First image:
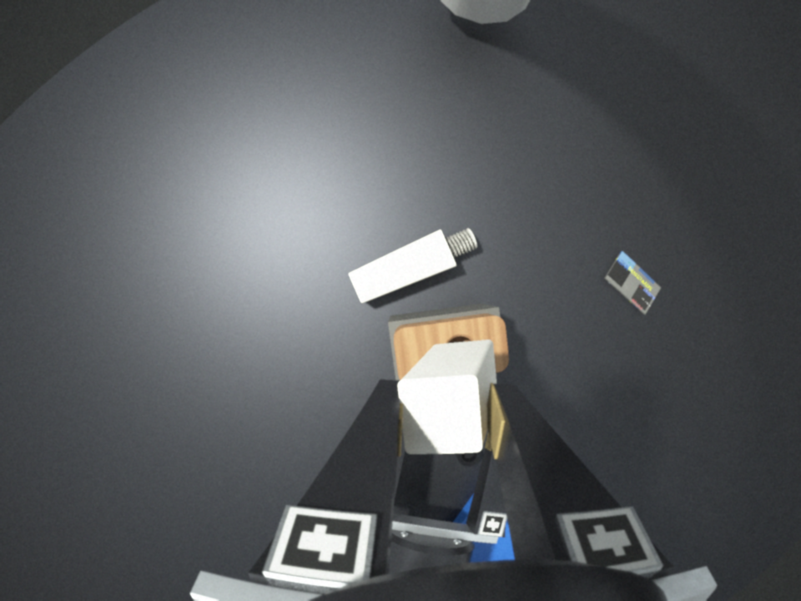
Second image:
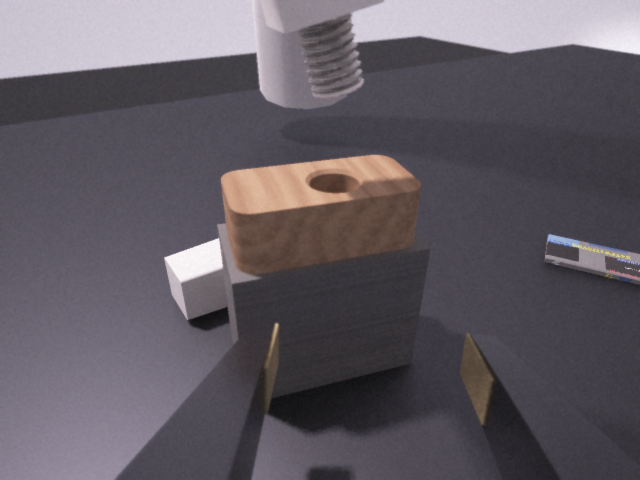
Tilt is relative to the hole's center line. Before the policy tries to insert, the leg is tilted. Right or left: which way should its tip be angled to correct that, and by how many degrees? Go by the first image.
Left, 14 degrees
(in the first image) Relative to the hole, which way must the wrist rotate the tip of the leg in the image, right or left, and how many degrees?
Left, 14 degrees
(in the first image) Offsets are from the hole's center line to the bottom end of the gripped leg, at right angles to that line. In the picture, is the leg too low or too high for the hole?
It's too low in the picture.
